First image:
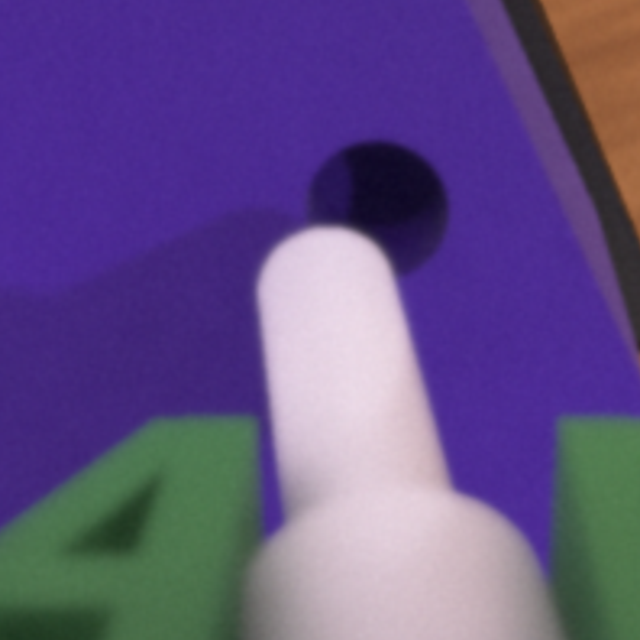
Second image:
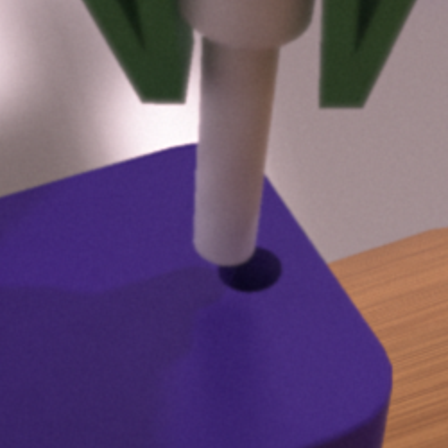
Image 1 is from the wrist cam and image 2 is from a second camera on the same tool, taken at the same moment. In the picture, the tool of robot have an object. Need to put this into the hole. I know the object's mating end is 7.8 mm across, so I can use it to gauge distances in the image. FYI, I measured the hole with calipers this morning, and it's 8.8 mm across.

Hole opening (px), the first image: (377, 212)
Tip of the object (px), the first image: (326, 291)
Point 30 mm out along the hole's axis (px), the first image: (365, 452)
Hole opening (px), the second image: (249, 269)
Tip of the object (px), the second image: (224, 241)
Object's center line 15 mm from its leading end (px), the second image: (233, 140)
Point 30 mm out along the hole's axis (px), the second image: (238, 42)
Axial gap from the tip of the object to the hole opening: 6 mm
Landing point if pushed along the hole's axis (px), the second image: (227, 281)
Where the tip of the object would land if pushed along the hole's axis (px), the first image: (331, 249)
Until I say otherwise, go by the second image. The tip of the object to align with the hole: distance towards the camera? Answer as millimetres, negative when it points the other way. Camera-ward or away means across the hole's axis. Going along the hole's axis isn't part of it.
-2
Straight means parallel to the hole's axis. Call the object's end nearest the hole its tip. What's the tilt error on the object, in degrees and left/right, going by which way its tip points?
7° left
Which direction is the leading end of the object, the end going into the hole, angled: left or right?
left
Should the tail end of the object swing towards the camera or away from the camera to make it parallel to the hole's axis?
Away
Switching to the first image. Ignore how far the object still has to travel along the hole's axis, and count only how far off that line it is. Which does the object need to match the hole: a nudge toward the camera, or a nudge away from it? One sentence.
It needs a nudge toward the camera.
